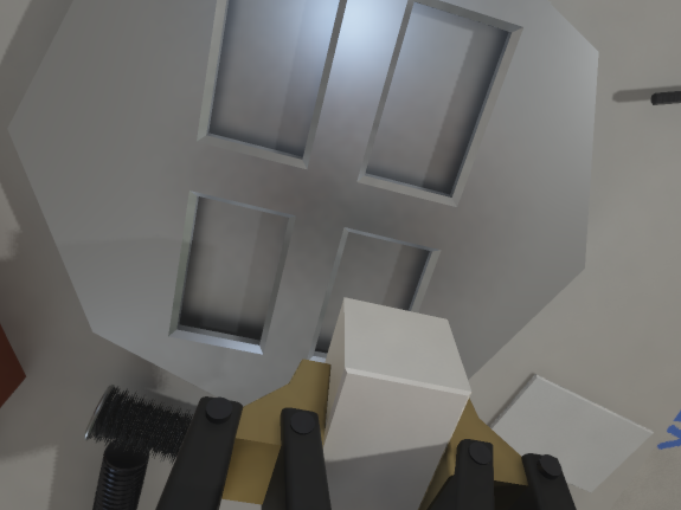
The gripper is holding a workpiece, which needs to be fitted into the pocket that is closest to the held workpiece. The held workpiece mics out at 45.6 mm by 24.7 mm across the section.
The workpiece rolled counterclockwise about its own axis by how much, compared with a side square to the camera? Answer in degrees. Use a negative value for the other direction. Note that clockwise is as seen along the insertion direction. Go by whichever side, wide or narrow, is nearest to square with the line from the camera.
-19

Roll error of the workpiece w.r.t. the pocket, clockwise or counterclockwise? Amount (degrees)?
0 degrees

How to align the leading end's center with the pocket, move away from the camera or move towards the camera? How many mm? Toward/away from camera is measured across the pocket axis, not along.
Away, 5.9 mm

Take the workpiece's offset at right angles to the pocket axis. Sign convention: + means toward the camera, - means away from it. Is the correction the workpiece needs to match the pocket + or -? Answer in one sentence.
The correction is -.
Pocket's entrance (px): (370, 309)
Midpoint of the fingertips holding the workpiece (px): (373, 404)
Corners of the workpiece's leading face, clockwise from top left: (346, 298), (443, 319), (389, 456), (303, 442)
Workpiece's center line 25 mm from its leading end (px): (375, 466)
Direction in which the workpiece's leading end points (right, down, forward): [-0.05, -0.41, 0.91]
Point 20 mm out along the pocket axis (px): (373, 345)
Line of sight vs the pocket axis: 32 degrees
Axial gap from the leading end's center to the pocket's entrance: 43.4 mm
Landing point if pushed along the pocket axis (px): (363, 294)
